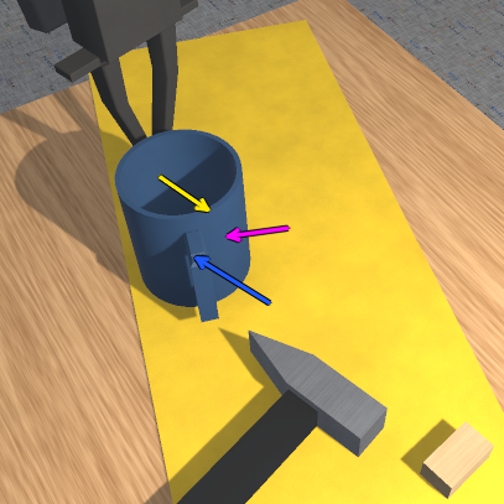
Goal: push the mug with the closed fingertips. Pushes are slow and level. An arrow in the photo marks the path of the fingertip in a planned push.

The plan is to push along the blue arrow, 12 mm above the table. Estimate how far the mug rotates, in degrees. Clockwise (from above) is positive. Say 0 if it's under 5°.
0

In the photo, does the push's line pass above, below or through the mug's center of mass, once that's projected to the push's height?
Through it

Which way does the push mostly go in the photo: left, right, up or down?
left

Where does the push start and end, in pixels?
From (268, 302) to (196, 258)
